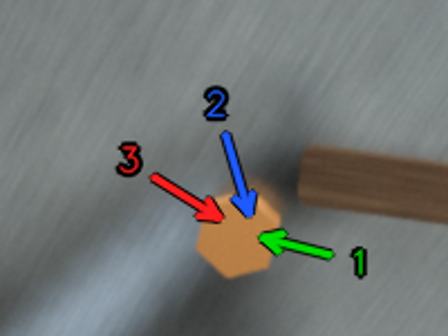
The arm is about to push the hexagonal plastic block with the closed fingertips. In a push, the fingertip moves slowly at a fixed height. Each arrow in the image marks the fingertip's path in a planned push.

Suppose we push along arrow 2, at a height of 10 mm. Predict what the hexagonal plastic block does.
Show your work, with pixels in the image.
The push goes from (225, 135) to (248, 213).
In the image, it goes mostly down.
The center of mass is at (239, 232).
The push's line passes right of the center of mass.
Pushing down, right of the center of mass, turns it clockwise.
Answer: It slides, and turns clockwise by about 15° (seen from above).
